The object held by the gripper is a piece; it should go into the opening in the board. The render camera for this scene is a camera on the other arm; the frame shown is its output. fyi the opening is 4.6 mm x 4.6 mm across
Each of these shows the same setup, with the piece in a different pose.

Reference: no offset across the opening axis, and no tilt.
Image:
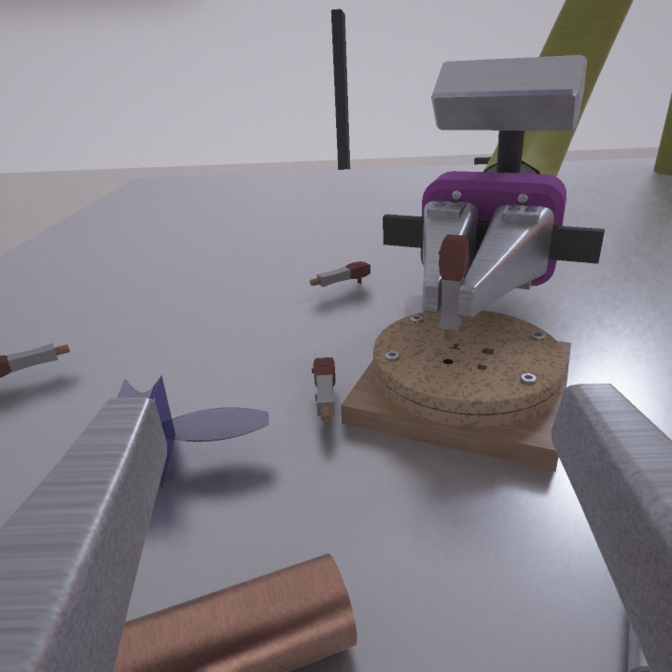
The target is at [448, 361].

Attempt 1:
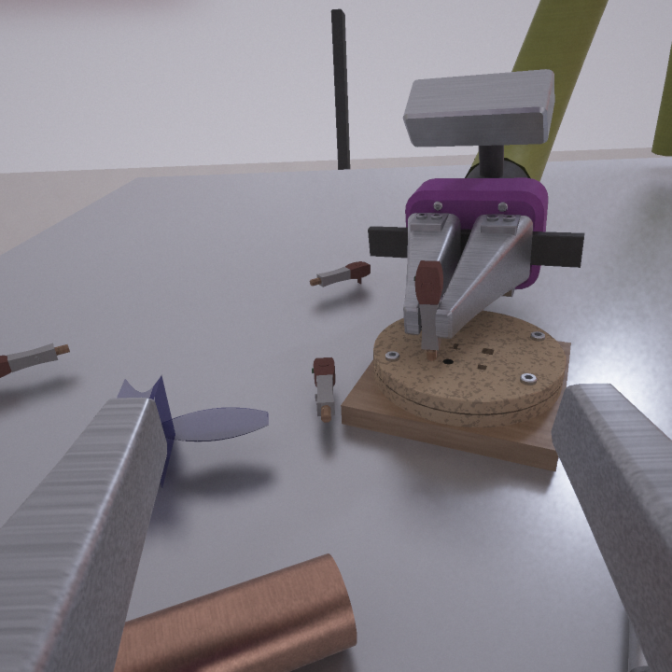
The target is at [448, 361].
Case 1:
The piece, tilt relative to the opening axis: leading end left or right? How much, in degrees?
right, 3°
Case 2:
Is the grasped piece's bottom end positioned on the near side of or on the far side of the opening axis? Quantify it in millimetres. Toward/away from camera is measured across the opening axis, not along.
far side, 1.8 mm
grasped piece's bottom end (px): [431, 358]
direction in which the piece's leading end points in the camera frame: [0.12, 0.85, 0.51]

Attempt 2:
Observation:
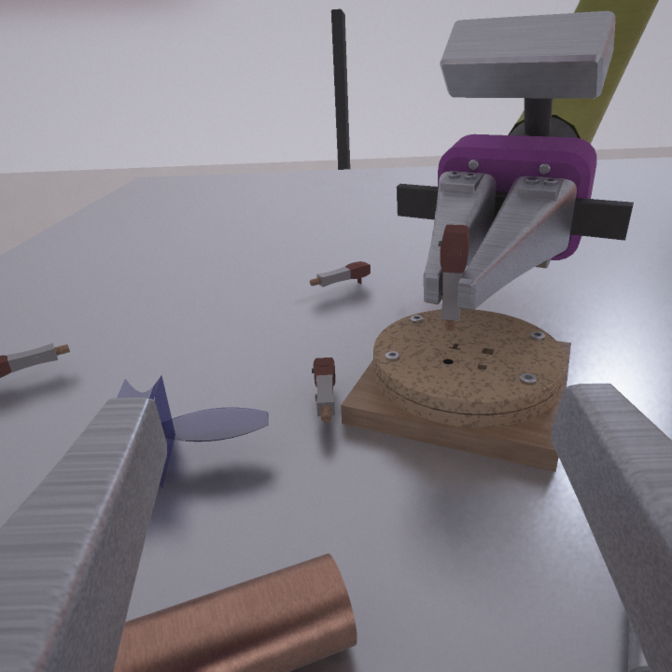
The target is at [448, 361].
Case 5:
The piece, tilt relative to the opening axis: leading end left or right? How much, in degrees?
0°
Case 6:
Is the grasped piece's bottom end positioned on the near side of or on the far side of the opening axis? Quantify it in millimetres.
near side, 3.8 mm
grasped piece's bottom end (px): [449, 328]
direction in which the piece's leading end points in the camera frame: [0.07, 0.79, 0.61]

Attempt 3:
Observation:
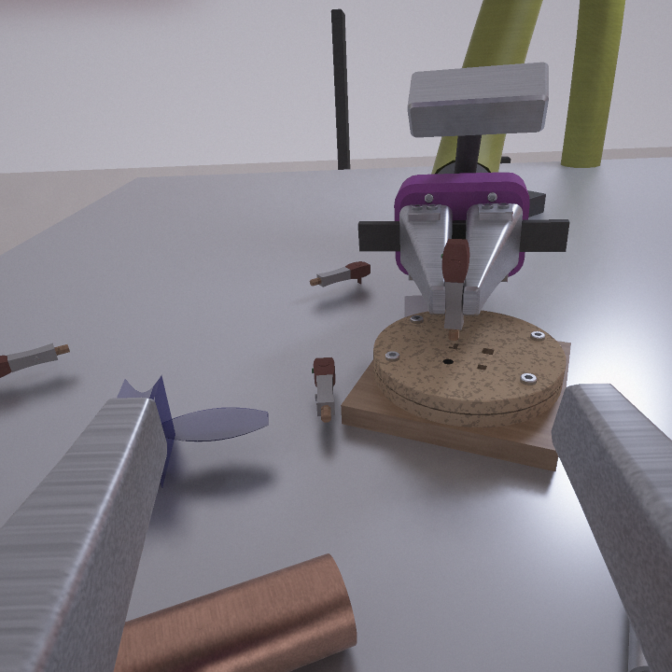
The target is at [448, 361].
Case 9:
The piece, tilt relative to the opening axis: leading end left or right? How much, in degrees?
right, 1°
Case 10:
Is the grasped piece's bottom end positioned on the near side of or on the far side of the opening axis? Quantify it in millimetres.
far side, 10.1 mm
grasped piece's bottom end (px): [453, 338]
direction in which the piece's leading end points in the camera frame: [0.08, 0.88, 0.48]

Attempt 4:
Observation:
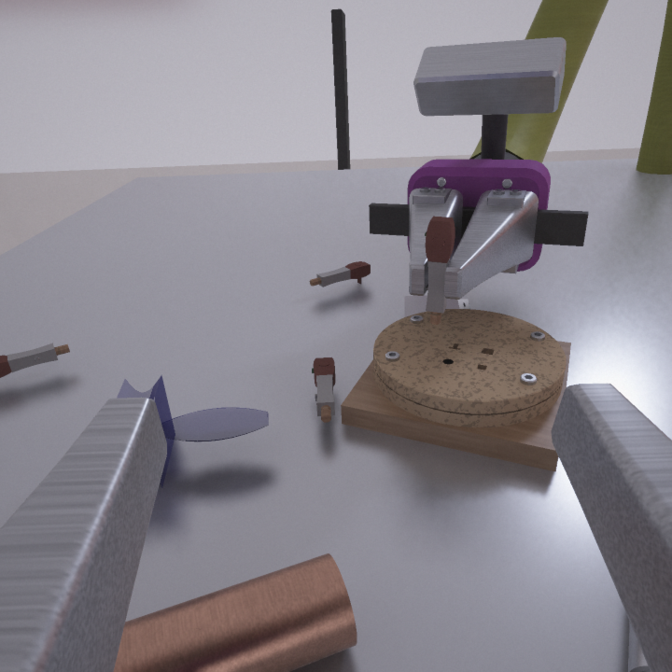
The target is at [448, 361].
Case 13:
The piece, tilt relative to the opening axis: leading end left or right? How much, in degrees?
left, 1°
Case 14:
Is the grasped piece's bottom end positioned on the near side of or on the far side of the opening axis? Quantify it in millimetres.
far side, 3.1 mm
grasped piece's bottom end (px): [435, 322]
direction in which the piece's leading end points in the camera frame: [0.03, 0.88, 0.47]

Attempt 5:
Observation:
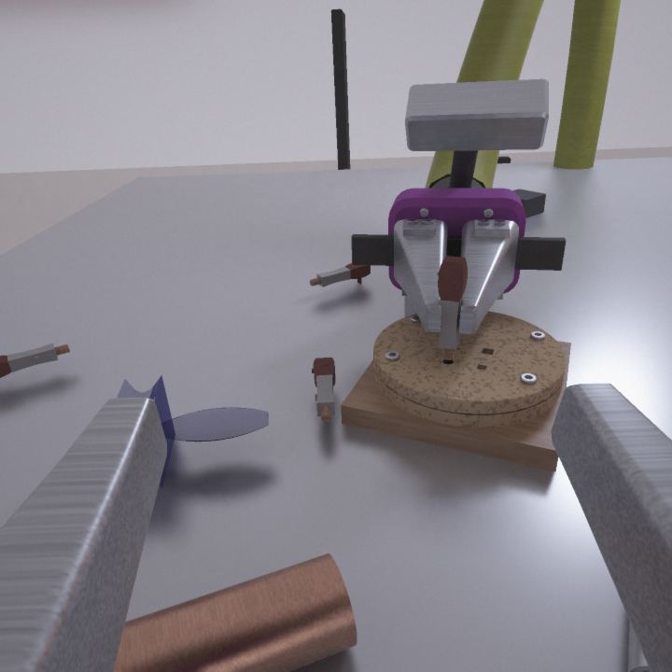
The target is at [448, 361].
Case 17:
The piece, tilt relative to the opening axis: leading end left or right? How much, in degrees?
0°
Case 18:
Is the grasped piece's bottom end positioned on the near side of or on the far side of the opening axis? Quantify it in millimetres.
0.0 mm
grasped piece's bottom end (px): [448, 357]
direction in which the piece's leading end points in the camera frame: [0.05, 0.88, 0.47]
